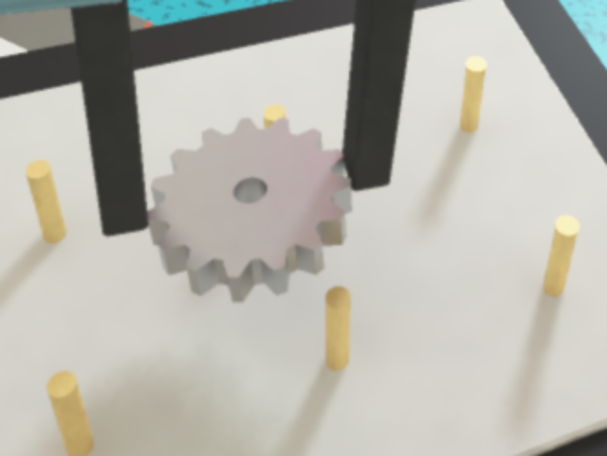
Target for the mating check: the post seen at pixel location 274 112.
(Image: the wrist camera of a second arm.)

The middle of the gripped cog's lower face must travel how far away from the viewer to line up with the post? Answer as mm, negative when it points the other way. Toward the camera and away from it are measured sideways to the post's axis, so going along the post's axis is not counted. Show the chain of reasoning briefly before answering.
Lower end at (254,215), post at (274,112)
Gap along the axis ≈ 4.1 mm
Pushed straight on, it lands at (254,226)
Its miss has a component of 111.5 px toward the viewer
Scale that way ≈ 3.17 px/mm
Offset = 111.5 / 3.17 = 35.2 mm
Final answer: 35.2
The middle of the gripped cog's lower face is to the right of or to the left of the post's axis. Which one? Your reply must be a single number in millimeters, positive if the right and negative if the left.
-6.3
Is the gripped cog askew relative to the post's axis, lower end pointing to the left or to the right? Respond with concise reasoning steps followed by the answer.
Lower end at (254,215)
10 mm back along its center line: (249,187)
If it were straight, that would be at (252,188)
The difference has a component of 2.2 px to the left
At about 4.55 px/mm, that's 2.2 / 4.55 = 0.5 mm
Its top leans asin(0.5 / 10) = 3° that way, so its lower end points to the right
Final answer: right
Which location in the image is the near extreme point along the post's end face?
(274,120)
